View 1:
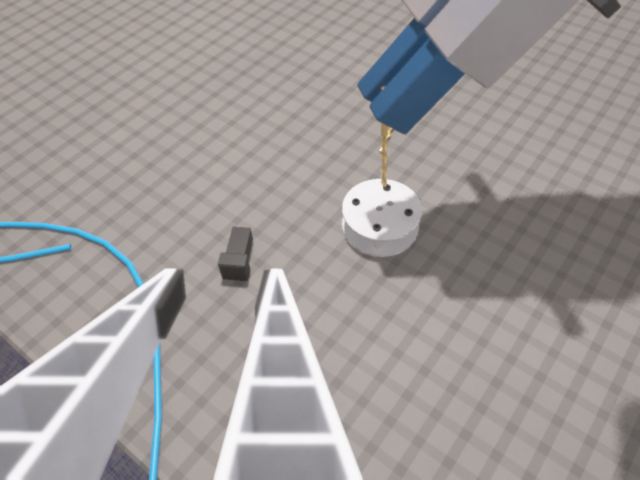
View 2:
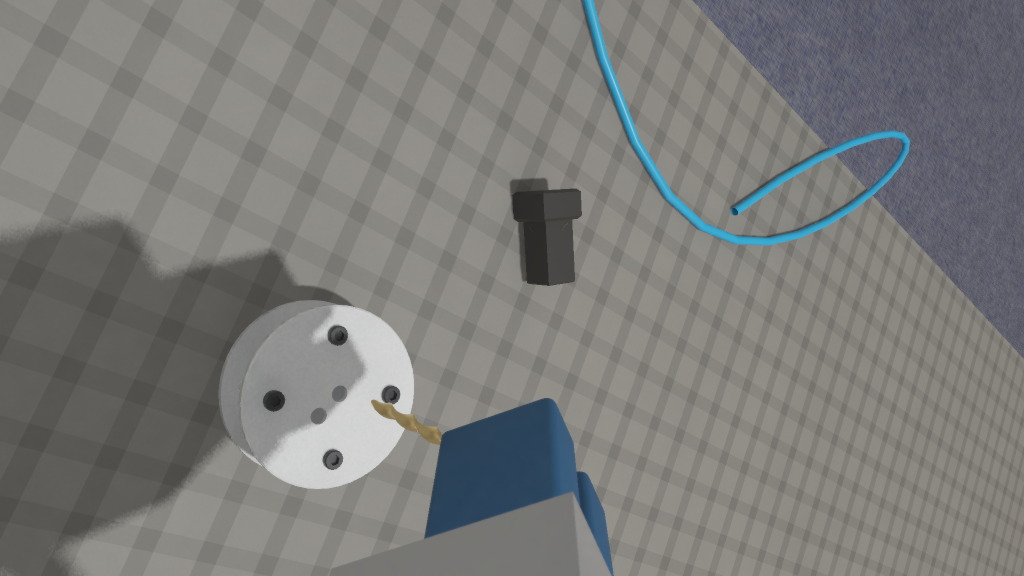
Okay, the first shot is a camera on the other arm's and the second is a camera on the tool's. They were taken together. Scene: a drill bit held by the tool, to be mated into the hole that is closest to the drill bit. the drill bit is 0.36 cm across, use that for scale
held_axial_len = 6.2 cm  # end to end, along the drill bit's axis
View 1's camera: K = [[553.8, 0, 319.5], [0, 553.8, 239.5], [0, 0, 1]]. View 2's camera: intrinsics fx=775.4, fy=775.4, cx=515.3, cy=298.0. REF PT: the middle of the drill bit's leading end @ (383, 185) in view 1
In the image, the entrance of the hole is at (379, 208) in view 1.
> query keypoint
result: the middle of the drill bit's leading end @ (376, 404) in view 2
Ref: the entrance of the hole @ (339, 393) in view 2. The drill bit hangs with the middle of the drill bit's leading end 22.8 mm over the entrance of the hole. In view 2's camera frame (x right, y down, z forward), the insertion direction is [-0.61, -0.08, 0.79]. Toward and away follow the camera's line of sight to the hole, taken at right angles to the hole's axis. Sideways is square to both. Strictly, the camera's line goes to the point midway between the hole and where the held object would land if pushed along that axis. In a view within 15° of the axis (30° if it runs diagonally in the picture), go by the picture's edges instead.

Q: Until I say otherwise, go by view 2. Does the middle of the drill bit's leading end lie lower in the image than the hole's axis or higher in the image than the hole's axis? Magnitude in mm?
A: 0.9 mm higher

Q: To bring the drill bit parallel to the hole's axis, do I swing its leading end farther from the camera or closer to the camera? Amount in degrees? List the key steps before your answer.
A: If it were straight, the drill bit would be seen about 30° from end-on
It's seen about 37° from end-on
Its tail end leans 37 - 30 = 7° farther from the camera, so its leading end points closer to the camera
So: 7 degrees farther

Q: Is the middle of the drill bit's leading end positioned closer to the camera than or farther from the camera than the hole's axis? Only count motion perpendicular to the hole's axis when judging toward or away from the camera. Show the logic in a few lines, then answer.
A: View 2: leading end at (376, 404), hole at (339, 393)
View 1: leading end at (383, 185), hole at (379, 208)
Let g be the gap along the axis, d the offset away from view 2's camera, and s the offset downward in view 2
s ≈ -0.9 mm
In view 2 it looks 8.7 mm out along the axis: 0.46 g + 0.89 d = 8.7
In view 1 it looks 1.2 mm across the axis (right is positive): -0.87 d + 0.5 s = 1.2
Solving: g = 22.6 mm, d = -1.9 mm
So: Closer

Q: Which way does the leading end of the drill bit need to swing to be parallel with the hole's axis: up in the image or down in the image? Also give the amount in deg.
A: 4 degrees down

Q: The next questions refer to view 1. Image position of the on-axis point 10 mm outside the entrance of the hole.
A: (380, 197)

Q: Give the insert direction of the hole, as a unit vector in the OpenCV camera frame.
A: [0.03, 0.60, 0.80]

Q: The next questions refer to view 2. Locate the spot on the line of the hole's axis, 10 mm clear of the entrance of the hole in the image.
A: (357, 400)

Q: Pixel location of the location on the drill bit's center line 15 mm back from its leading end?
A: (412, 423)

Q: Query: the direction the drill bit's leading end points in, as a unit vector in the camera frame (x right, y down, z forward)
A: [-0.66, -0.18, 0.73]

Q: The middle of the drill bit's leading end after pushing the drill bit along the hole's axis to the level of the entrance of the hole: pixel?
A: (334, 387)

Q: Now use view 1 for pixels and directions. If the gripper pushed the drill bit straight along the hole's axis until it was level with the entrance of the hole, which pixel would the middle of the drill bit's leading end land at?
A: (381, 210)

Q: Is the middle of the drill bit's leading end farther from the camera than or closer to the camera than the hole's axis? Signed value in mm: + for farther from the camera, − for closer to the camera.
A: -1.8
